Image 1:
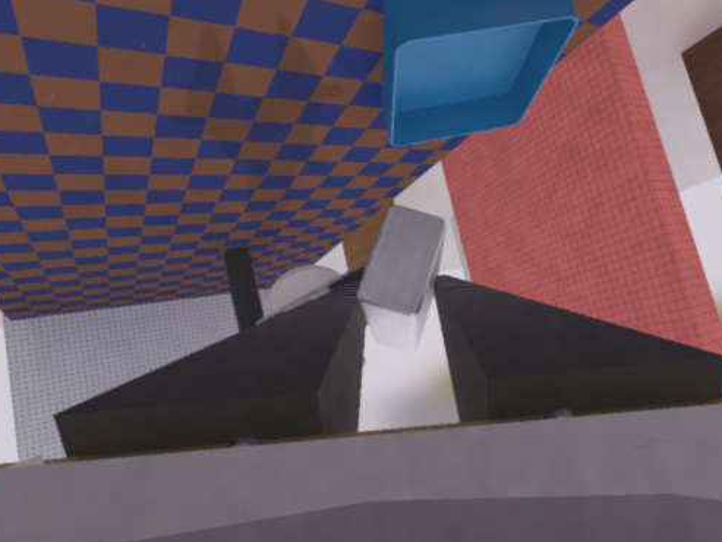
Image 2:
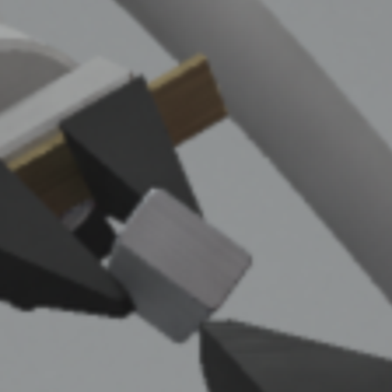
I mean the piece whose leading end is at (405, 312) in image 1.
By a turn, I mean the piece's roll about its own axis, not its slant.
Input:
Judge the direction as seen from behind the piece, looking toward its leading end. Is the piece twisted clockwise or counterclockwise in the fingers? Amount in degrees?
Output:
22° clockwise
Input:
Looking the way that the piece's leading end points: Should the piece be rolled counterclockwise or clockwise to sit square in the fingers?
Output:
Counterclockwise
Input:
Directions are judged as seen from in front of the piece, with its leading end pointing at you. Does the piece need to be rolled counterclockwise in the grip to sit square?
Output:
No
